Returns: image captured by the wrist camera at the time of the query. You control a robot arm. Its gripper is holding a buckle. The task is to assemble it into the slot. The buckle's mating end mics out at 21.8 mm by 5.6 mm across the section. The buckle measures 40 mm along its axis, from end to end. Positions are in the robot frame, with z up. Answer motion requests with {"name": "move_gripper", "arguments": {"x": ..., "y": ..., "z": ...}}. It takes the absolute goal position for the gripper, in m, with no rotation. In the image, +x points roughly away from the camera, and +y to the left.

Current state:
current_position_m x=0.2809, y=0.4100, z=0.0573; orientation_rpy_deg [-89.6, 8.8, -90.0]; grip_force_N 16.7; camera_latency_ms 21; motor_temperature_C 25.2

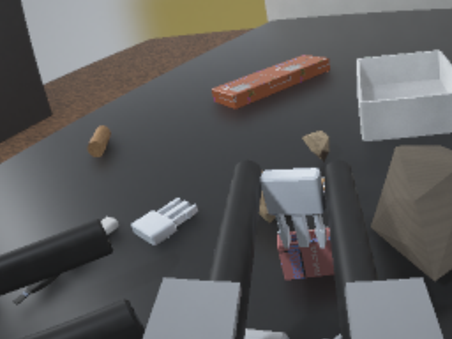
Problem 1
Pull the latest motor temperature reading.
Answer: 25.2 C
